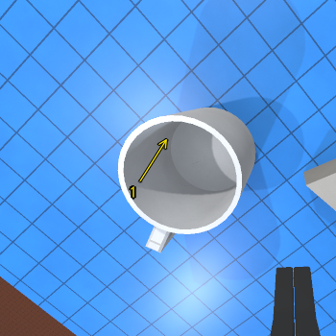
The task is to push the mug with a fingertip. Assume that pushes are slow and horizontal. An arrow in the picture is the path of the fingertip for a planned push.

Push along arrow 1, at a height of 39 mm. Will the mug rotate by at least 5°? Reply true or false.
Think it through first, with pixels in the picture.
The push goes from [140, 181] to [166, 139].
In the picture, it goes mostly up.
The center of mass is at [198, 167].
The push's line passes left of the center of mass.
Pushing up, left of the center of mass, turns it clockwise.
Answer: true
